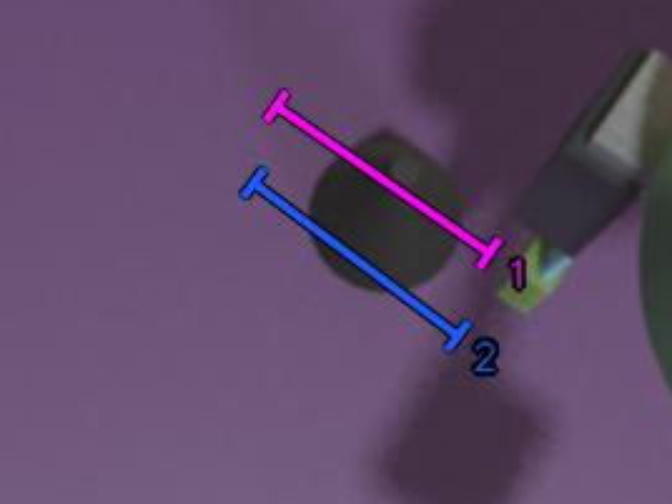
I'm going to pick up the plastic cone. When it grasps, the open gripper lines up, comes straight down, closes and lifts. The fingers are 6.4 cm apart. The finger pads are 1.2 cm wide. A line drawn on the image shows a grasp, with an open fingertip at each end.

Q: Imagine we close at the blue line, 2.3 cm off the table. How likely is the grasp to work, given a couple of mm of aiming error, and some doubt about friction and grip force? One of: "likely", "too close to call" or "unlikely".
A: unlikely
